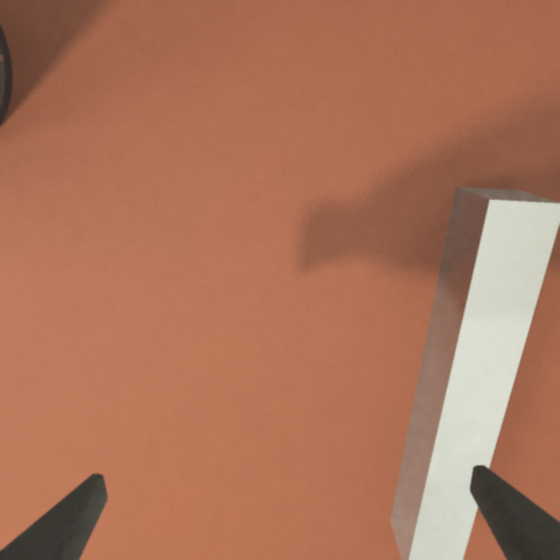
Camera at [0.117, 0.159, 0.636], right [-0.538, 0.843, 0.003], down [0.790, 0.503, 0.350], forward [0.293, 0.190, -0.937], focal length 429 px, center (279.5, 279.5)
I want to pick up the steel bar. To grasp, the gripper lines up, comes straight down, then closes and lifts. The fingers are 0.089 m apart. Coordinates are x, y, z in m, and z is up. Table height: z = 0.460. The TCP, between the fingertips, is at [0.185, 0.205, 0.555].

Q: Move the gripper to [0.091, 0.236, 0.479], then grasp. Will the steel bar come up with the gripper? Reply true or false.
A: false

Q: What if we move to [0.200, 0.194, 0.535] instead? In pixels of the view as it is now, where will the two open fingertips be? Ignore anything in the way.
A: [76, 447] and [380, 440]
